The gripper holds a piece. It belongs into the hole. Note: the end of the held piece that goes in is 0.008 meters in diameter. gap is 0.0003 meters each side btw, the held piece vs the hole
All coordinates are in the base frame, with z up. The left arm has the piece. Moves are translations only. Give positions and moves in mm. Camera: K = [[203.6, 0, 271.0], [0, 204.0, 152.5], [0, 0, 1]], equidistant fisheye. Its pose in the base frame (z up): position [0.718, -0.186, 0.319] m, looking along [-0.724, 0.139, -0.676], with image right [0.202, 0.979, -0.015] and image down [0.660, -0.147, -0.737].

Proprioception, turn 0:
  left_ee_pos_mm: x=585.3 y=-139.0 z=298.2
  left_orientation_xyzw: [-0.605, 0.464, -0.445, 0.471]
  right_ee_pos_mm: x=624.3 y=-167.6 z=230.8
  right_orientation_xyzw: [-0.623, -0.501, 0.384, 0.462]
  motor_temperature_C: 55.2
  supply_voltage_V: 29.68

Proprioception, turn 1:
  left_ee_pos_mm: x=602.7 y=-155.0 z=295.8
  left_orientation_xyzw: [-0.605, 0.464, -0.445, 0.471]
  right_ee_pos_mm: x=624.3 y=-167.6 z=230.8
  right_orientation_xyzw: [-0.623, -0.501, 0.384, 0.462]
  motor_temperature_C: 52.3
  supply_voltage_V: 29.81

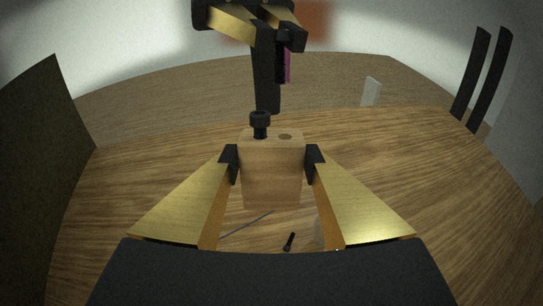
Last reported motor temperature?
52.3 C
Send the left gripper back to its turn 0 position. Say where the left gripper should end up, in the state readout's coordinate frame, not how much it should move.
x=585.3 y=-139.0 z=298.2
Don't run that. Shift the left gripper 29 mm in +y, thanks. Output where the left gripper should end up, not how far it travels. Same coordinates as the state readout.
x=602.7 y=-126.0 z=295.8
